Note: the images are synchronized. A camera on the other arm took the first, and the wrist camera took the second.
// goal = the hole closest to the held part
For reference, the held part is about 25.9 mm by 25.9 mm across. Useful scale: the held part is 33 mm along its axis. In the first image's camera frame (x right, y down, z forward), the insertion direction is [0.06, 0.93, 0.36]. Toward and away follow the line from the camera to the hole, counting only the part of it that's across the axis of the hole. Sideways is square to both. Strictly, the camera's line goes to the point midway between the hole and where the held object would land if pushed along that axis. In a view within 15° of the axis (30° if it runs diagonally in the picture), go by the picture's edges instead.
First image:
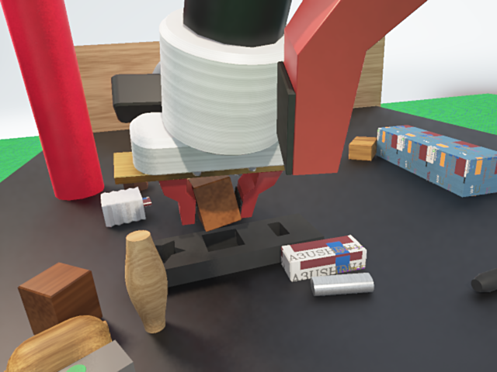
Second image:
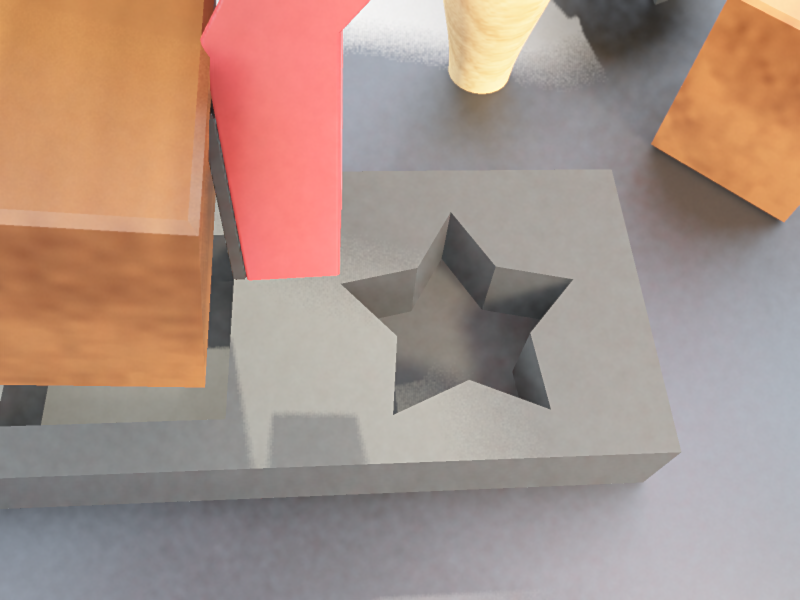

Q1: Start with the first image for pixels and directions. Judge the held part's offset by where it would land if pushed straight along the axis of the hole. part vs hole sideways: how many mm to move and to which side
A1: 1 mm, right
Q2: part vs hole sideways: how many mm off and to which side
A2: 1 mm, left
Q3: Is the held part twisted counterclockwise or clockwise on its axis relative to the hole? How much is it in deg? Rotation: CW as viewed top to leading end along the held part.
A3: 1 deg counterclockwise
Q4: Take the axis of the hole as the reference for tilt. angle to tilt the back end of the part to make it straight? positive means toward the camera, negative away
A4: +2°
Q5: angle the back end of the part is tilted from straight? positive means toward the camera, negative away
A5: -2°
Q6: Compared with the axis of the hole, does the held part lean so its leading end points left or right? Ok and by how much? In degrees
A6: 10 deg right
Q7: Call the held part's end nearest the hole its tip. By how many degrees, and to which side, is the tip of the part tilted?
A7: 10° to the right
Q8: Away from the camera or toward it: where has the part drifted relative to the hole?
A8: Away from it
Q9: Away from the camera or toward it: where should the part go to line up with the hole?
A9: Toward it
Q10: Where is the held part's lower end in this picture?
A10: (220, 220)
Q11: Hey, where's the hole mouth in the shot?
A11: (222, 239)
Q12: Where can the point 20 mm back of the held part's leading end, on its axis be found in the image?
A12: (212, 194)
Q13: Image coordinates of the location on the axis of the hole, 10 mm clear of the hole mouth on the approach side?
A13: (221, 227)
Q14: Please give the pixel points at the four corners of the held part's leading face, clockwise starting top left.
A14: (200, 219), (231, 209), (240, 220), (207, 231)
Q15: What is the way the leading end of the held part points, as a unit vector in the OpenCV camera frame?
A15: [0.23, 0.91, 0.34]
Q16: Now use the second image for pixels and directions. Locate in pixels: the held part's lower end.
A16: (88, 274)
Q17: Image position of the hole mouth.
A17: (125, 323)
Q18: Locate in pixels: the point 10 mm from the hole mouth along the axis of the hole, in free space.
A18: (102, 283)
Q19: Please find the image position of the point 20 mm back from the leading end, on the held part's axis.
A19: (52, 167)
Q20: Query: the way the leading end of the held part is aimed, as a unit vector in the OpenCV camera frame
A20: [-0.22, 0.43, 0.88]
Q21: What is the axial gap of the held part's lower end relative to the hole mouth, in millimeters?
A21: 15
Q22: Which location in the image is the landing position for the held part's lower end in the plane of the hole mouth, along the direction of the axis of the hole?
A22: (125, 336)
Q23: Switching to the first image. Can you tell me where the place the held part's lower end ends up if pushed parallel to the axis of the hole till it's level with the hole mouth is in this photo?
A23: (221, 238)
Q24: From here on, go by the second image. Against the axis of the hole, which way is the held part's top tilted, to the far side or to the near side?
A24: Near side
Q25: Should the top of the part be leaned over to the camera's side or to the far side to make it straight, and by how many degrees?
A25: To the far side, 8 degrees.
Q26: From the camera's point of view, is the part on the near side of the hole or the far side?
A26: The near side.
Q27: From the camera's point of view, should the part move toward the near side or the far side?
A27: Toward the far side.
